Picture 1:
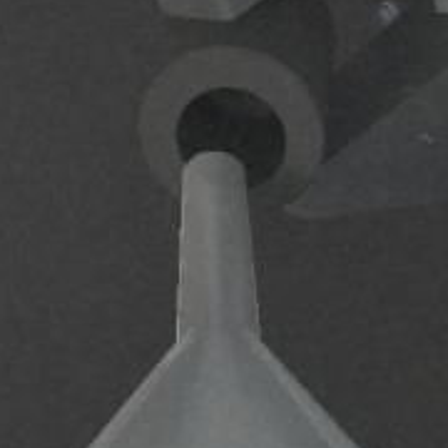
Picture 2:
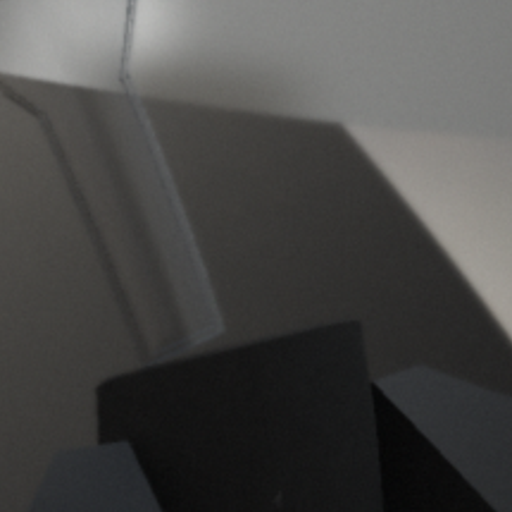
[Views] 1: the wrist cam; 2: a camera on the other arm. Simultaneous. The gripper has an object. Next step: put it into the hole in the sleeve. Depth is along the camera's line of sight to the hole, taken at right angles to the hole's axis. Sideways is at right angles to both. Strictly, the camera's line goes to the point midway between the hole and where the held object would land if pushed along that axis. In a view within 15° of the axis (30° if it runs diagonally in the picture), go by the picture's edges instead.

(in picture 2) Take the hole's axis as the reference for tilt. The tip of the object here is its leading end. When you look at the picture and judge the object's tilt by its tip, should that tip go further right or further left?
The tip should go further left.
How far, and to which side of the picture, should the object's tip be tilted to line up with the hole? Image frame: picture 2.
13° to the left
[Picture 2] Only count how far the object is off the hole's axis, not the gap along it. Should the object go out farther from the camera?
No
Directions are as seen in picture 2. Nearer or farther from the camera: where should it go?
nearer
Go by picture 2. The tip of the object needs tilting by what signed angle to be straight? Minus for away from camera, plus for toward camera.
+10°
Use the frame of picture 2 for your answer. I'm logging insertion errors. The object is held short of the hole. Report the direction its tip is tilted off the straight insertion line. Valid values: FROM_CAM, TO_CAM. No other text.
FROM_CAM
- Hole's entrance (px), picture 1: [231, 141]
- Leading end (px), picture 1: [214, 174]
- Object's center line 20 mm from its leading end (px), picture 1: [217, 292]
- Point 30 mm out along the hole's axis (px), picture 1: [198, 282]
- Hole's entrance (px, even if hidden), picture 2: [228, 357]
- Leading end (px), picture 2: [183, 348]
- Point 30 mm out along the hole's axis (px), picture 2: [179, 75]
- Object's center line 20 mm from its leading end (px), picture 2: [114, 168]
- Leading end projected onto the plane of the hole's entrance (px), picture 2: [185, 369]
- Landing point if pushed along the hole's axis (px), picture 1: [216, 166]
